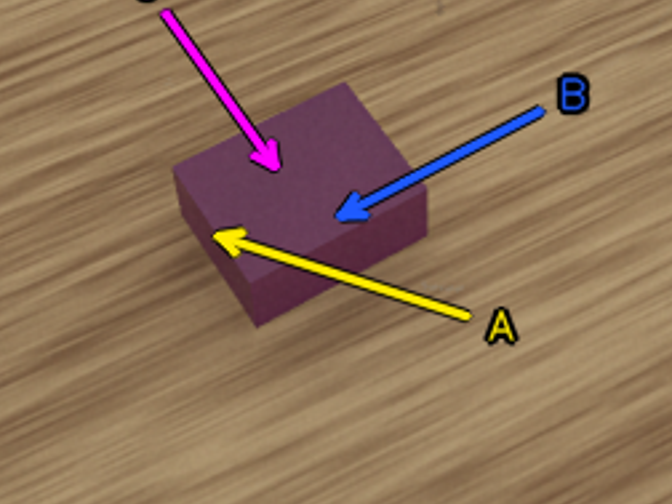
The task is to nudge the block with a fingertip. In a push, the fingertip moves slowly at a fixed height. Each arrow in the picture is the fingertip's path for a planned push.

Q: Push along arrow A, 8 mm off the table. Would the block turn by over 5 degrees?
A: Yes
